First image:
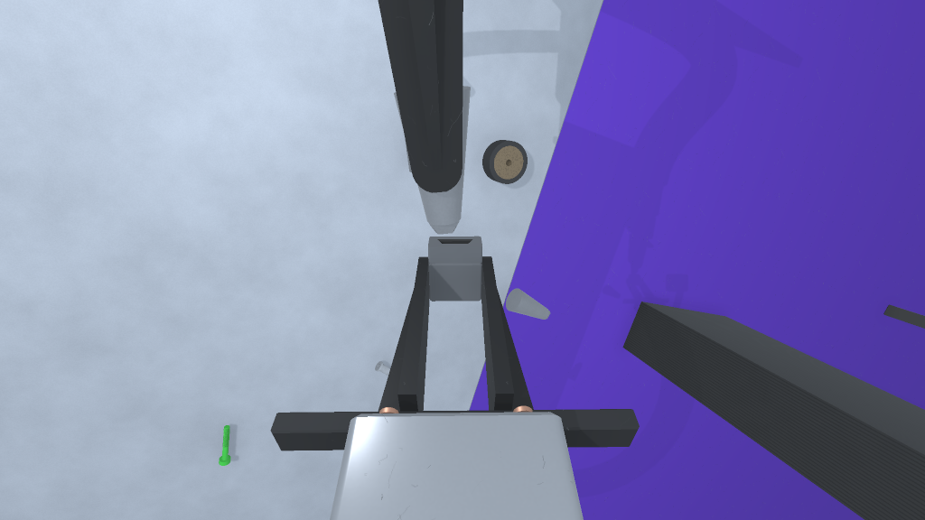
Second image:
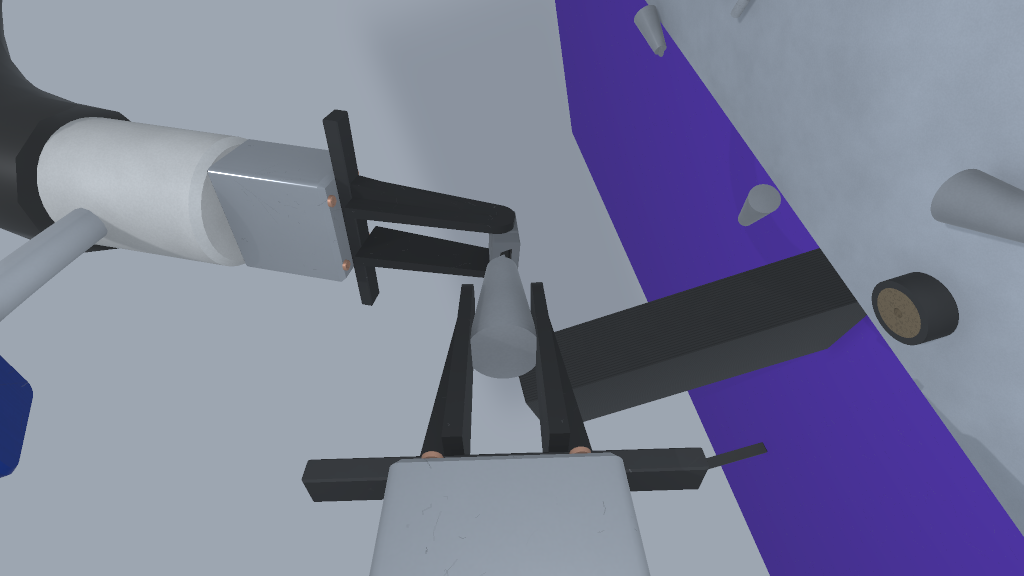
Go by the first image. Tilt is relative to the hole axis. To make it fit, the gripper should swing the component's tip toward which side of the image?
Left
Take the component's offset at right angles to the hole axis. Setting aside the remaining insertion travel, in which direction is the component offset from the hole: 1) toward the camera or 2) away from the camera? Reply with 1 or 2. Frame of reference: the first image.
1
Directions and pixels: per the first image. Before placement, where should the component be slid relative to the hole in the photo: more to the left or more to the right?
It should be slid more to the right.
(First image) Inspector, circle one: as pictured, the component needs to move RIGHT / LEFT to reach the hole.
Right
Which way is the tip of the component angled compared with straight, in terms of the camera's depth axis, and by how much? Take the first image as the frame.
Away from the camera, 3.4°
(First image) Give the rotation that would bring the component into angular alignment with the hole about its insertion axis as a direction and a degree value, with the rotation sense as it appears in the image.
clockwise 3.9 deg
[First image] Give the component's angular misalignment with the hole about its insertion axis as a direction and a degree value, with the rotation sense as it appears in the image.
anticlockwise 3.9 deg
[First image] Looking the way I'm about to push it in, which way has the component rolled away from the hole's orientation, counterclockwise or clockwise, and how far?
Counterclockwise, 3.9°.
